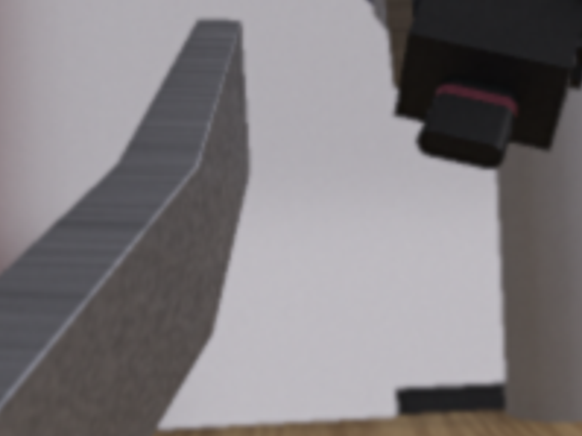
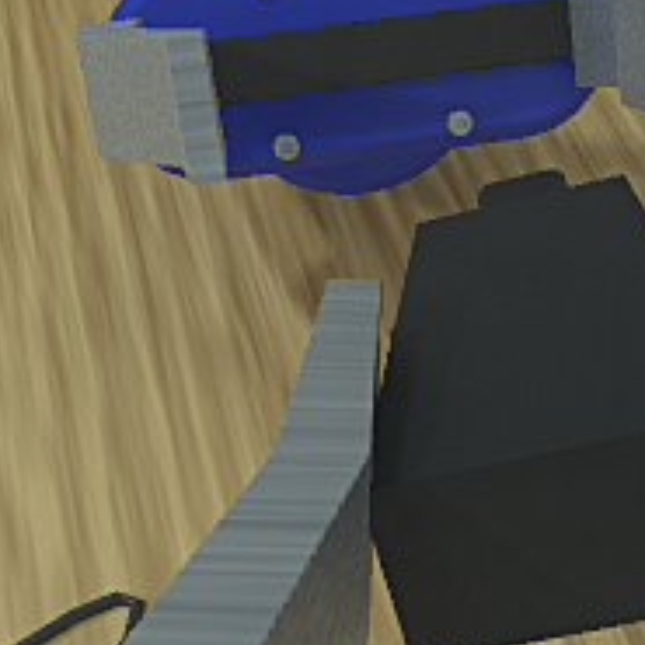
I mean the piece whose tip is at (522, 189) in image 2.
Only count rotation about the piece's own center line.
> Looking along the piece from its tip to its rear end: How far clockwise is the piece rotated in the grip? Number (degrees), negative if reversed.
15.9

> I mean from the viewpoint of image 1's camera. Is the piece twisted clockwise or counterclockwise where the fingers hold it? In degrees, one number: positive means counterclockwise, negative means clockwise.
-15.9

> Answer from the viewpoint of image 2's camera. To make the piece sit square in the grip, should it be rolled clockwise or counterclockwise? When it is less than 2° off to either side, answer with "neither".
clockwise
